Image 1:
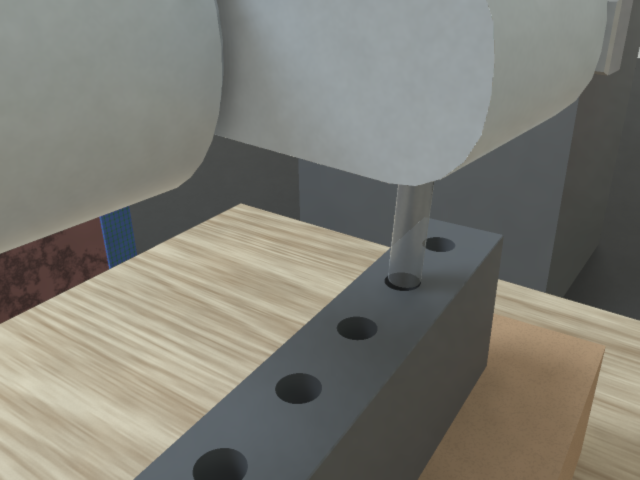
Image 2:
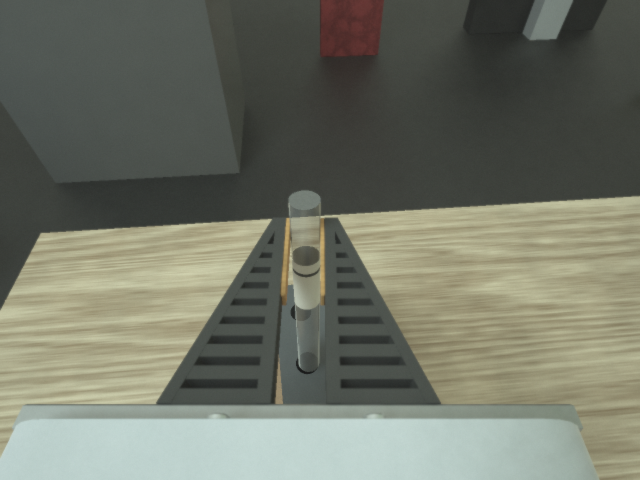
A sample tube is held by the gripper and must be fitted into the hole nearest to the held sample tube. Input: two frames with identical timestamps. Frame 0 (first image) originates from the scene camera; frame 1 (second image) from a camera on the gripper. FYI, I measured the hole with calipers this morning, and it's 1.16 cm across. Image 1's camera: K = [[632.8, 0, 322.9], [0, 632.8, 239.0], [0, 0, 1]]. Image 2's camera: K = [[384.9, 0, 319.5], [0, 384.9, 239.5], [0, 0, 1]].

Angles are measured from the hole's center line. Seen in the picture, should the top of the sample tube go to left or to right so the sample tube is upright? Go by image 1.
left
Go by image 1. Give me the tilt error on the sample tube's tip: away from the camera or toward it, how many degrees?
Toward the camera, 5°
